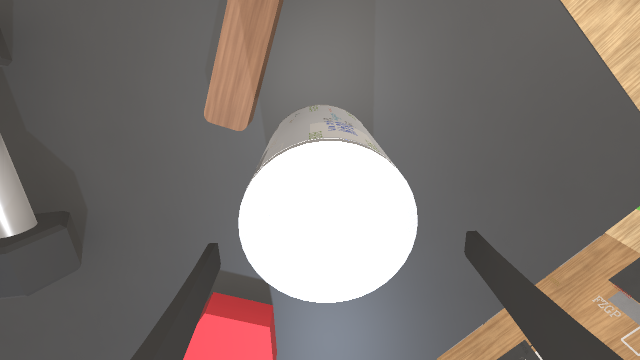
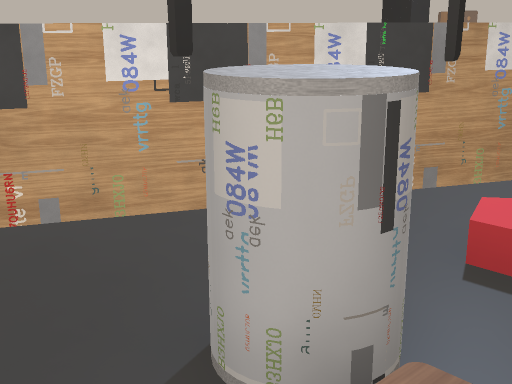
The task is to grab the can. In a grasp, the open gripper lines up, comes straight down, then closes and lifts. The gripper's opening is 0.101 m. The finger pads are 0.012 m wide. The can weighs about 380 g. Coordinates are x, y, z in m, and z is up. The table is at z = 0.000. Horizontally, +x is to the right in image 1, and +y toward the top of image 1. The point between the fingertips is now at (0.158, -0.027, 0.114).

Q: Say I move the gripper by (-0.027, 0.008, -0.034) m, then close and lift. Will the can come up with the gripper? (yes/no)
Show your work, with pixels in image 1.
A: Open fingertips: (179, 202) and (384, 193)
Their height above the table: 0.079 m
Way in: a finger hits the can at (399, 209).
Answer: no

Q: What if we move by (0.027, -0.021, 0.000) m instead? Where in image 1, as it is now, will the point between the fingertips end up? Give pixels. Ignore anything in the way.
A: (404, 290)

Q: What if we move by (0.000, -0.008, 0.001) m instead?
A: (342, 266)

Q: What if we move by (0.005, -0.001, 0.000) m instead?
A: (353, 250)

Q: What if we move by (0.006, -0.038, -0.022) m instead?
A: (349, 291)
